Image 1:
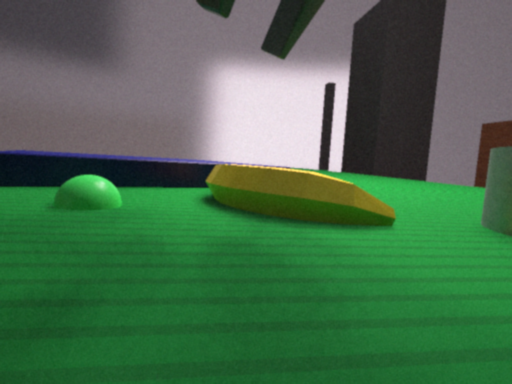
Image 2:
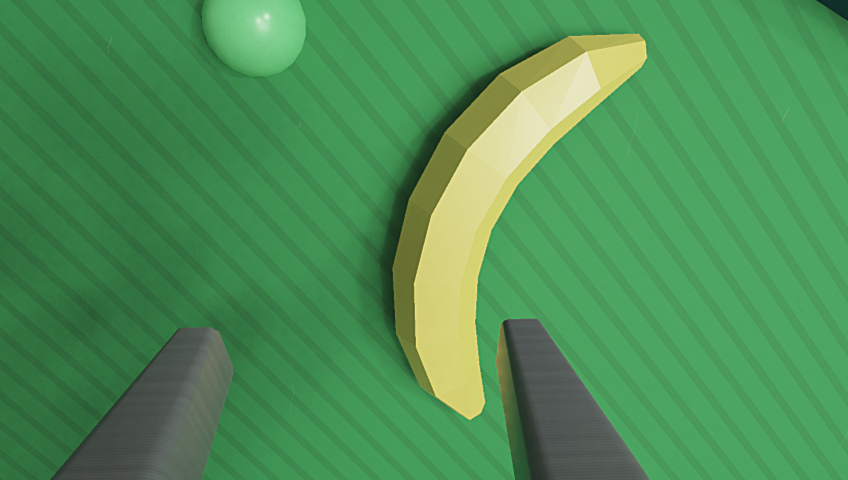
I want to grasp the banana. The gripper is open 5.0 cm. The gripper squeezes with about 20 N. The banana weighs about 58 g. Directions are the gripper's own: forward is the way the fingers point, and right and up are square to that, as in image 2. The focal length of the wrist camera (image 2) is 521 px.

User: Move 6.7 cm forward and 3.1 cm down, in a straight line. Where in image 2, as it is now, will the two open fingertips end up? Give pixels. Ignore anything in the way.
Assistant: (305, 240) and (461, 236)

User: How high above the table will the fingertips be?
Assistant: 1.4 cm

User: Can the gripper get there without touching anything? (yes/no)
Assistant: no

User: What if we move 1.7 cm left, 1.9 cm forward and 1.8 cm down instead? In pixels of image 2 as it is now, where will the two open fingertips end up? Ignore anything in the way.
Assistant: (194, 332) and (409, 326)
